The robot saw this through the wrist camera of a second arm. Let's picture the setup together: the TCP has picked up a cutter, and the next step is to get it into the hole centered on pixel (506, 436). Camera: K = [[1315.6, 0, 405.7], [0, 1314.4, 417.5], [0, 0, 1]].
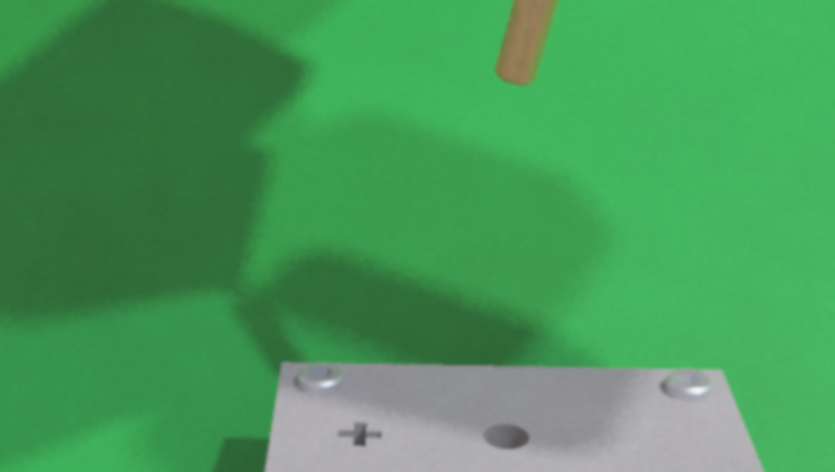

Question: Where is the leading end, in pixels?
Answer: (513, 78)
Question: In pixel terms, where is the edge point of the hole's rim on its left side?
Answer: (483, 434)
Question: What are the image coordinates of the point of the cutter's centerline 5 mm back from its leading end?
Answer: (525, 36)
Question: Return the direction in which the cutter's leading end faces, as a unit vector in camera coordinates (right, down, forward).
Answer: [-0.22, 0.80, 0.56]
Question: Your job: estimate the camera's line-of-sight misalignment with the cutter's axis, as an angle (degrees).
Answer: 71
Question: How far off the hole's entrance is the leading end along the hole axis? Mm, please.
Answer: 41.0 mm
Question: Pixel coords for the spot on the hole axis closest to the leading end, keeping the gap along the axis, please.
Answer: (530, 111)
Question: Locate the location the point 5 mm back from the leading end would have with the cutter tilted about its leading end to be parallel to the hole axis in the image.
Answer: (516, 34)
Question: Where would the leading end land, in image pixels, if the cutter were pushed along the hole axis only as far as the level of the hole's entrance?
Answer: (492, 390)
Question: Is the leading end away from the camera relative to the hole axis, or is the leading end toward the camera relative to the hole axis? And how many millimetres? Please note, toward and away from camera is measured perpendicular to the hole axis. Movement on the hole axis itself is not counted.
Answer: 10.8 mm away
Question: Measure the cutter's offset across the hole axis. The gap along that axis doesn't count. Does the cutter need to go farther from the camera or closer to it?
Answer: Closer to the camera, by 10.8 mm.
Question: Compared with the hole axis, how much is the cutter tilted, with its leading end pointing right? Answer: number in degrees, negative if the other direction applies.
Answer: -12
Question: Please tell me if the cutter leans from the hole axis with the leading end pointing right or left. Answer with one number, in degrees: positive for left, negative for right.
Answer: +12
